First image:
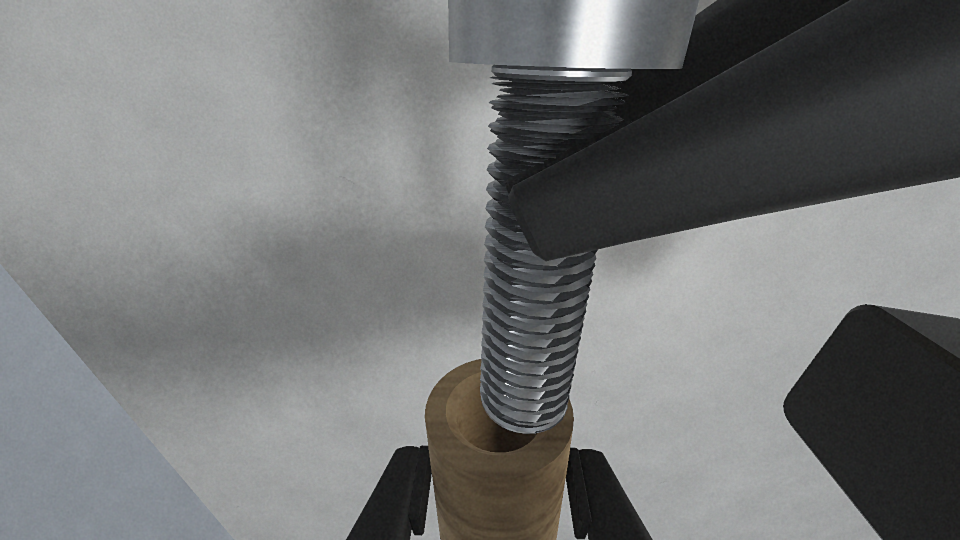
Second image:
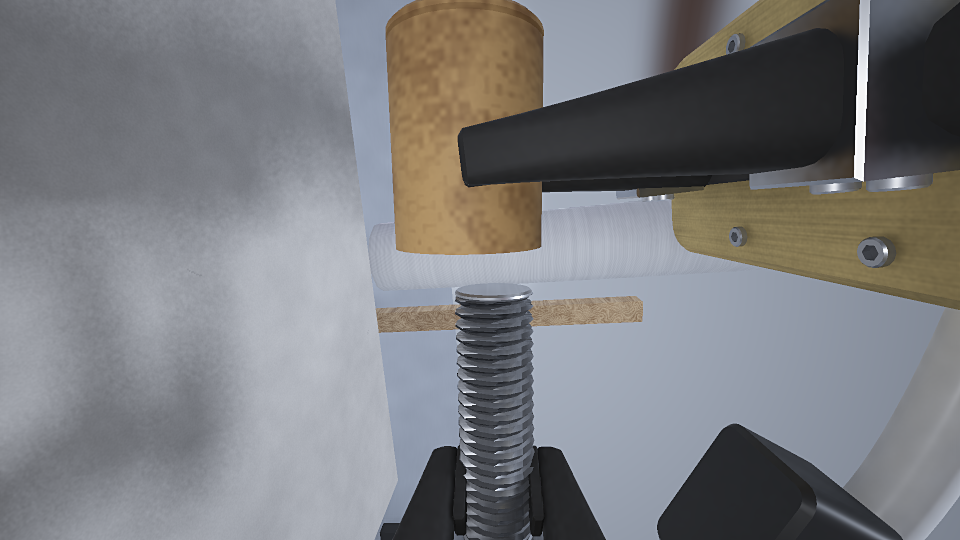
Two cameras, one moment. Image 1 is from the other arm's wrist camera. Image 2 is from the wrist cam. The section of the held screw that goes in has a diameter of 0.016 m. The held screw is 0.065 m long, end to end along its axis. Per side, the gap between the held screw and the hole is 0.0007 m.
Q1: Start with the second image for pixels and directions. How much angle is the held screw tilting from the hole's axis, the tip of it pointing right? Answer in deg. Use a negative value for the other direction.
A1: 0
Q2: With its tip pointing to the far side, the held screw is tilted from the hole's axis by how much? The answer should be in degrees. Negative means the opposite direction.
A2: 2
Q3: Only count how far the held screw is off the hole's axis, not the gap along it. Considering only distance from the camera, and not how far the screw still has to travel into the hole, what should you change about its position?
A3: Move it farther from the camera
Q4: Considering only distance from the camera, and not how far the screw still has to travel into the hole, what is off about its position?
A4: It is too close to the camera
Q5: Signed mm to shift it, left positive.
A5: 4.8 mm
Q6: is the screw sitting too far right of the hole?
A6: yes
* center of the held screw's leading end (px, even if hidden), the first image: (523, 398)
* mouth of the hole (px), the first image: (498, 407)
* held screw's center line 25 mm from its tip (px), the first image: (536, 279)
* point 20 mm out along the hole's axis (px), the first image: (499, 328)
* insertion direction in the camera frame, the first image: [0.02, 0.88, 0.48]
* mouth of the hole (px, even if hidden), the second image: (468, 246)
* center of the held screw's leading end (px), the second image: (493, 288)
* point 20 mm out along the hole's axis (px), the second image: (470, 338)
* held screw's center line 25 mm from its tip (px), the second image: (495, 407)
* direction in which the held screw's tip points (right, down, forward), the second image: [-0.02, -0.99, -0.12]
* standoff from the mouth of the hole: 8.1 mm
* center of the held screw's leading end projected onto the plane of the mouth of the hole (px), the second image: (493, 248)
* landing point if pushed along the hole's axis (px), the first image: (521, 428)
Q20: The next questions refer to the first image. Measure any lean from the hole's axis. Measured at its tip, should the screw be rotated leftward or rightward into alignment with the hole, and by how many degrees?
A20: Rightward, 2°
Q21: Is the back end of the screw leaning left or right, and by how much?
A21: Right, 2°
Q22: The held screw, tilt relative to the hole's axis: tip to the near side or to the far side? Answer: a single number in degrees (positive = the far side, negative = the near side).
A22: 0
